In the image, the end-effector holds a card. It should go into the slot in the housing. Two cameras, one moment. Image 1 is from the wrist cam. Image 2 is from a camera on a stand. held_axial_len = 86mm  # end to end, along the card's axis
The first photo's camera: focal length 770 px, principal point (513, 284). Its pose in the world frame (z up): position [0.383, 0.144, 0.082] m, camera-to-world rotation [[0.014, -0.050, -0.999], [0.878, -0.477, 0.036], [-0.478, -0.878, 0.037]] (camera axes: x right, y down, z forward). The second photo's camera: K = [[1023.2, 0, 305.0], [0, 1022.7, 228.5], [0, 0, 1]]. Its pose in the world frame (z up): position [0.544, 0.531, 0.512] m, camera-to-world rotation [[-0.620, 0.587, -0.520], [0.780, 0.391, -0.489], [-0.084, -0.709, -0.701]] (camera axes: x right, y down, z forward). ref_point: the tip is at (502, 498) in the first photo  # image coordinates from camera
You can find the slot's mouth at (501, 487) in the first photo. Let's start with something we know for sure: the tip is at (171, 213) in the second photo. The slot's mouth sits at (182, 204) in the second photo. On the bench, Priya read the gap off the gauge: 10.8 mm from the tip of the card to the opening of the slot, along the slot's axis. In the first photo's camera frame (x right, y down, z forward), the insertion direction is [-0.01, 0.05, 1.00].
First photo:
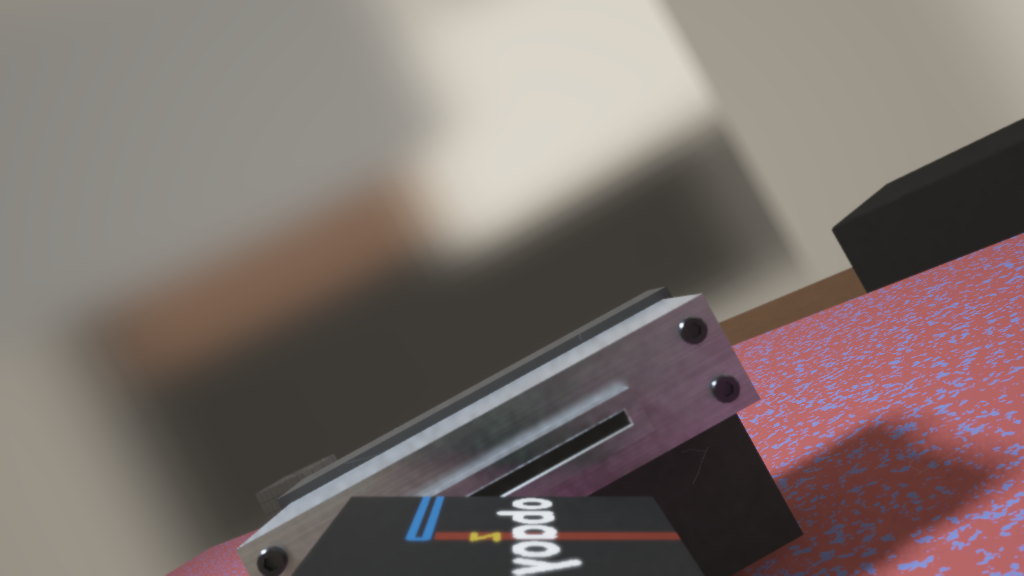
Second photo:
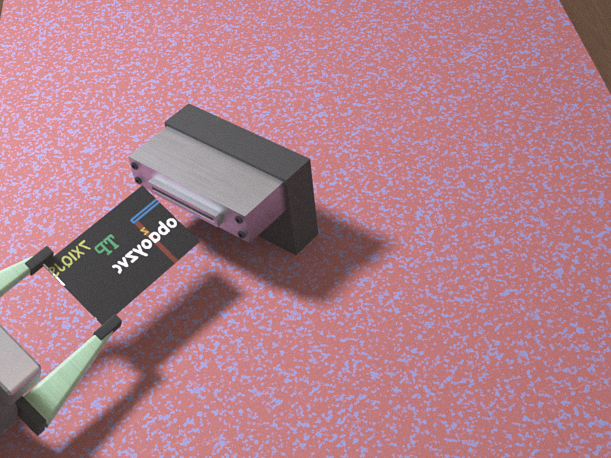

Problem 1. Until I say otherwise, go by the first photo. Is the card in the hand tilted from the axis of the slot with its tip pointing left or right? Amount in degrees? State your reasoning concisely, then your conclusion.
Tip at (502, 498)
30 mm back along its center line: (498, 557)
If it were straight, that would be at (501, 547)
The difference has a component of 3.1 px left
At about 7.11 px/mm, that's 3.1 / 7.11 = 0.4 mm
Its back end leans asin(0.4 / 30) = 1° that way, so its tip points right
Final answer: right, 1°
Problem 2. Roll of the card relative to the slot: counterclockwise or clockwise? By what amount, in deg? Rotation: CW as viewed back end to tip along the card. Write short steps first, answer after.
Across its tip, its midline runs from (359, 498) to (644, 498)
Matched to the slot, that would run from (376, 566) to (627, 430)
So it's rolled about 29° clockwise
Final answer: clockwise, 29°
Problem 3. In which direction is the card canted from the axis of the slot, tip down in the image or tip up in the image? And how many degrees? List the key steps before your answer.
Tip at (502, 498)
30 mm back along its center line: (498, 557)
If it were straight, that would be at (501, 547)
The difference has a component of 10.8 px down in the image
At about 7.22 px/mm, that's 10.8 / 7.22 = 1.5 mm
Its back end leans asin(1.5 / 30) = 3° that way, so its tip points up in the image
Final answer: up, 3°
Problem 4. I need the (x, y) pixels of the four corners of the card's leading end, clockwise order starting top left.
(359, 496), (644, 496), (644, 501), (359, 501)
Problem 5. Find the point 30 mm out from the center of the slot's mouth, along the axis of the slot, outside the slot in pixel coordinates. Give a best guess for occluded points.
(501, 528)
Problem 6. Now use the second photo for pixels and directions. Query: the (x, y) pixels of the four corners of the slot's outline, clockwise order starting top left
(151, 186), (212, 218), (213, 221), (152, 189)
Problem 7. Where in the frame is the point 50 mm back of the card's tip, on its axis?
(115, 259)
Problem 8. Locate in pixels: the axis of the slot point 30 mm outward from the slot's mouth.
(150, 230)
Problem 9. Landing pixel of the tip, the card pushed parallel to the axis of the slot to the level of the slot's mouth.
(182, 203)
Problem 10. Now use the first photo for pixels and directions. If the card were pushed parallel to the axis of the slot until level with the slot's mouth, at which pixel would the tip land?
(502, 485)
